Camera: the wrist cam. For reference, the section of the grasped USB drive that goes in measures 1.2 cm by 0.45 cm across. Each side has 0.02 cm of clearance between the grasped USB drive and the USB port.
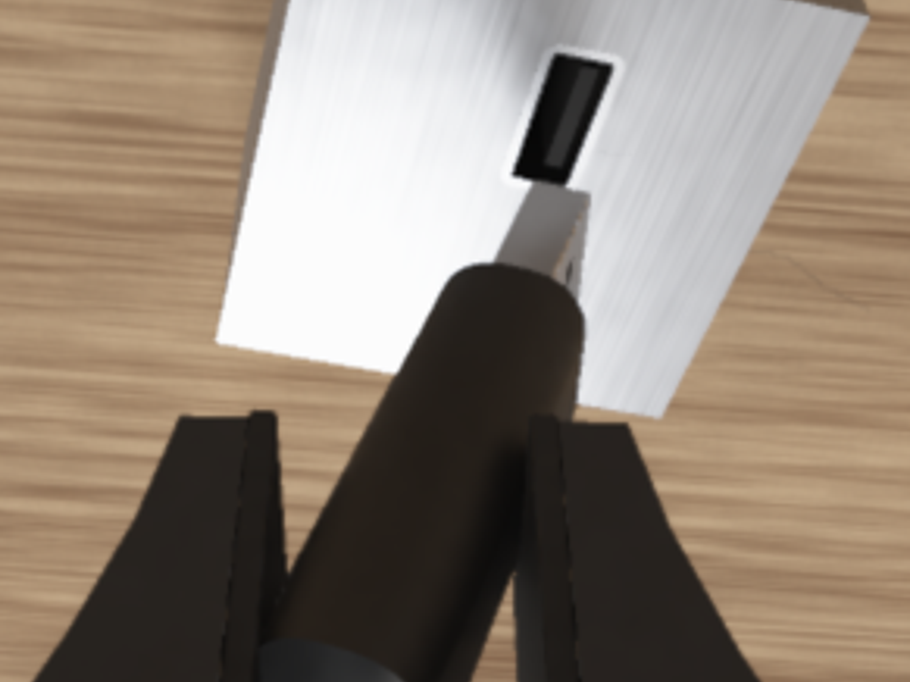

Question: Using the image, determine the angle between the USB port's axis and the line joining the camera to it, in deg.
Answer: 37

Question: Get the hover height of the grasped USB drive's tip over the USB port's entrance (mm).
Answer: 11

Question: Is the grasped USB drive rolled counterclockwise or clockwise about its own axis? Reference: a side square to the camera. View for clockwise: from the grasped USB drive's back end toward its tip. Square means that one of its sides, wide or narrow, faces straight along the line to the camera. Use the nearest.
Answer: counterclockwise

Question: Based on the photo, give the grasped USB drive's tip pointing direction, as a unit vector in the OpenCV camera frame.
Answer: [0.34, -0.60, 0.72]

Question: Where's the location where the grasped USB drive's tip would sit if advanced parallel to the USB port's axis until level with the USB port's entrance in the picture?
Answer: (547, 162)

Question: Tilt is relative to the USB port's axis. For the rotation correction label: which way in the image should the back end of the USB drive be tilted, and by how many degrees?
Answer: Right, 17°

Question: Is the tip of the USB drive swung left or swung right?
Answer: It's swung right.

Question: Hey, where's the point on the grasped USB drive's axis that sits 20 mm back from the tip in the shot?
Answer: (476, 422)

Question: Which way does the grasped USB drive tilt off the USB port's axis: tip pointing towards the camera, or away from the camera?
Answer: away

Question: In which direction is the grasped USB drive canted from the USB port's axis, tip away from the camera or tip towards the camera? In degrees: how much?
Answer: 8 degrees away

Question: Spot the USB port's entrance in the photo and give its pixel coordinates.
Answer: (560, 122)

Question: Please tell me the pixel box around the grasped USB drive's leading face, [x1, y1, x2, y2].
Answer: [520, 178, 592, 321]

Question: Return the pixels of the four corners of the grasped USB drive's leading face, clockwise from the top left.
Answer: (532, 178), (592, 190), (576, 321), (520, 308)

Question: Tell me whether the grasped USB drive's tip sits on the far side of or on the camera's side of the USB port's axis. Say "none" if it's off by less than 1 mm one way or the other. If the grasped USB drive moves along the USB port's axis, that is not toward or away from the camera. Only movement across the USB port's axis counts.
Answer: far side

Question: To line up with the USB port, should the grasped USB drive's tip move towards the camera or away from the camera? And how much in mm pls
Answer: 4 mm towards

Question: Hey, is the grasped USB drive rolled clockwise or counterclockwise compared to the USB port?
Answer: counterclockwise

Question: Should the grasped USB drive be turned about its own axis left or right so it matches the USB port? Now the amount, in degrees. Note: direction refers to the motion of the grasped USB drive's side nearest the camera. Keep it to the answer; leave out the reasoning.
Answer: 13 degrees right

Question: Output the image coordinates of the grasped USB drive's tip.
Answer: (555, 251)
